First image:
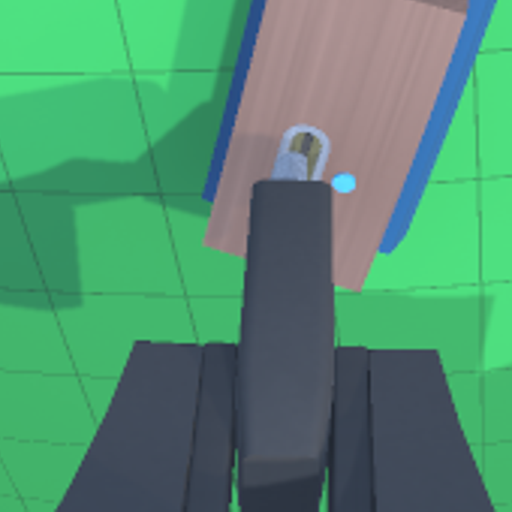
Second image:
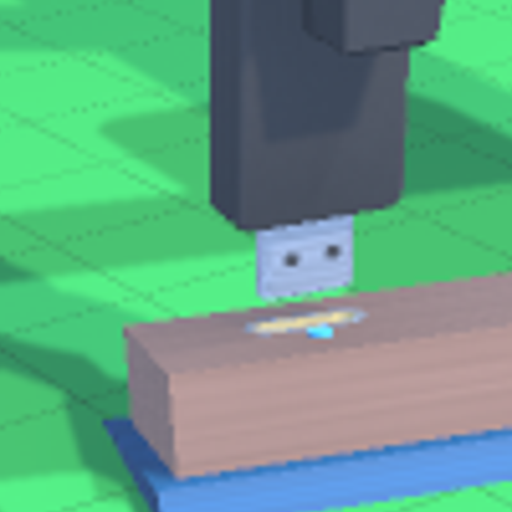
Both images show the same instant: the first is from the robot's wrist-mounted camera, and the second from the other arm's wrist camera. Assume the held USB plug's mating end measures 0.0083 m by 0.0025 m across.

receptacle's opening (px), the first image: [298, 167]
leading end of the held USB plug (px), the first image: [292, 186]
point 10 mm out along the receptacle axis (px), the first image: [272, 242]
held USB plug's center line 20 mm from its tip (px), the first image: [285, 359]
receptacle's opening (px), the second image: [305, 322]
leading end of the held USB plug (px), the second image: [304, 288]
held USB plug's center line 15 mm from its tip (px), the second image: [309, 109]
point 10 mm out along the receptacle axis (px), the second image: [297, 199]
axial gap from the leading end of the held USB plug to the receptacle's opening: 2.7 mm
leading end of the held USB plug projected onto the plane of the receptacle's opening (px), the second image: [306, 321]
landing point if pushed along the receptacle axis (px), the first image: [298, 167]
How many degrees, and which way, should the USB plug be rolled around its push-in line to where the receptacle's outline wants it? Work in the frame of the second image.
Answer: 11° clockwise.
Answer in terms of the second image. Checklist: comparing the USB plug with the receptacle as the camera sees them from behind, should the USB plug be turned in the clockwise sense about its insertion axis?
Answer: Yes
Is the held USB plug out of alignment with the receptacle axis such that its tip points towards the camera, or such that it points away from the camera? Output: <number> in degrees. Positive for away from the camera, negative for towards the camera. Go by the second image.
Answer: 10
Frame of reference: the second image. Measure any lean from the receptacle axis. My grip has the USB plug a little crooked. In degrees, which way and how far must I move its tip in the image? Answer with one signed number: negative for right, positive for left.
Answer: -5°
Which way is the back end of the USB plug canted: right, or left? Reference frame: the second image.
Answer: It's canted right.
